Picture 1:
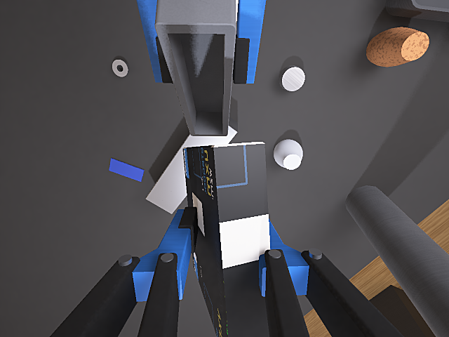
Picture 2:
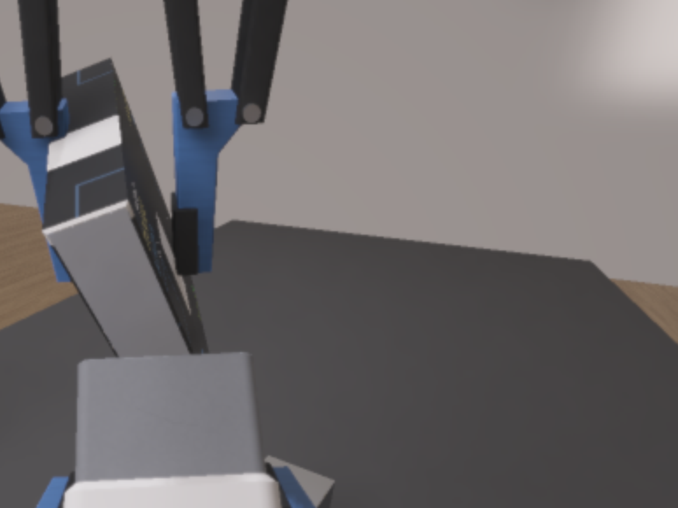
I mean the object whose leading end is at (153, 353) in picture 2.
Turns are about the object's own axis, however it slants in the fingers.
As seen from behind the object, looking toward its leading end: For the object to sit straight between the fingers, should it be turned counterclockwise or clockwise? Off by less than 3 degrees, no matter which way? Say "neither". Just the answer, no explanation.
Counterclockwise
